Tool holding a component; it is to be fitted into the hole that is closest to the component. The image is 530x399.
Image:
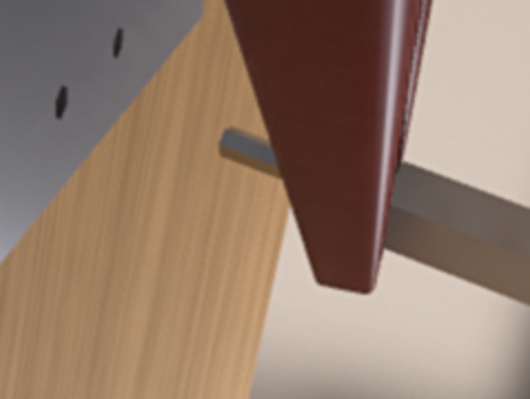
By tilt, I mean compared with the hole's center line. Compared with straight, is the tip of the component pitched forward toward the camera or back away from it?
The tip is pitched back away from the camera.

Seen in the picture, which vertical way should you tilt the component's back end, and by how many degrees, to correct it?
Up, 6°

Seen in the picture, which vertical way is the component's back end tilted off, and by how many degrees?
Down, 6°

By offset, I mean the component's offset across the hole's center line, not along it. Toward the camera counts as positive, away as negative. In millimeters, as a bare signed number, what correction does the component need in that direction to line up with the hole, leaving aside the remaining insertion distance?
1.7
